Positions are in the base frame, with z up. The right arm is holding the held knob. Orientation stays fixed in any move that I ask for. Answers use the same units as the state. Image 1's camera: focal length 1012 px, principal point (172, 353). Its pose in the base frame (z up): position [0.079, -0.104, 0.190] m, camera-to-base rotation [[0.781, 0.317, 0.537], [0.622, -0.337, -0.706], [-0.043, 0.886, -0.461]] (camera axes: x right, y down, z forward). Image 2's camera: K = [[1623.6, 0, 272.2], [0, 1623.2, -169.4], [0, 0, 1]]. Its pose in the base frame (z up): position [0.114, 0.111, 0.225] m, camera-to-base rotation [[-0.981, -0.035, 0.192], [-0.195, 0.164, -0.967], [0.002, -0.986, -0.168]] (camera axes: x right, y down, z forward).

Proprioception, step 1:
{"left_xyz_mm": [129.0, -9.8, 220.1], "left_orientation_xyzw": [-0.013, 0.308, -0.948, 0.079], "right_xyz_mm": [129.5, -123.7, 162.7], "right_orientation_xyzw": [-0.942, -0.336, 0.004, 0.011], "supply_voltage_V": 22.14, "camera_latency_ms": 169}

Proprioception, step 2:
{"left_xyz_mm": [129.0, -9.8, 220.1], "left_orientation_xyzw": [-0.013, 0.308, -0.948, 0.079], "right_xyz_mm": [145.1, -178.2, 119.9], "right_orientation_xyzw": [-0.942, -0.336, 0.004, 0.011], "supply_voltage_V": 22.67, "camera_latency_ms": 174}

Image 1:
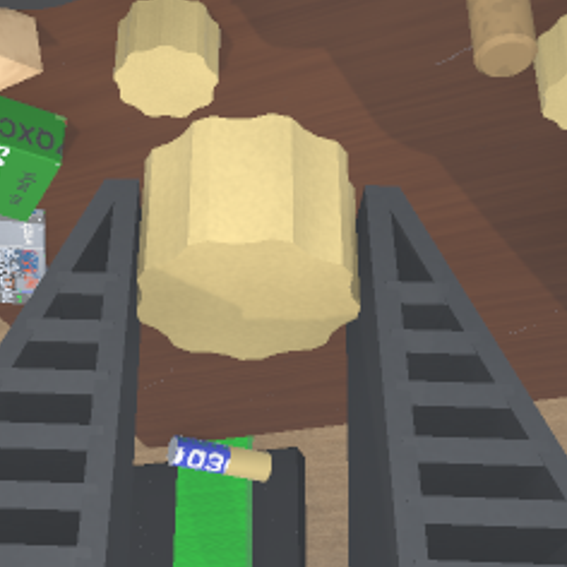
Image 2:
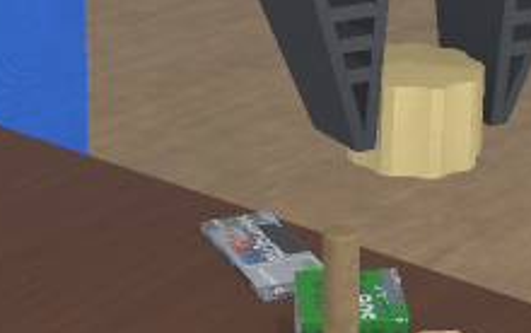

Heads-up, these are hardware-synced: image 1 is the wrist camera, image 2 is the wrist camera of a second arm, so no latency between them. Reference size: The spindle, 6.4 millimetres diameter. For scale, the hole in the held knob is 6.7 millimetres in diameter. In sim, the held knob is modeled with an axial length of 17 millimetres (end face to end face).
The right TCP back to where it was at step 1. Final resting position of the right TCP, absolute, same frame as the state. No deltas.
[129.5, -123.7, 162.7]
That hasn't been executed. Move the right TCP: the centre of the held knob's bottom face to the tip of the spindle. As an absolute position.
[153.5, -147.1, 117.0]
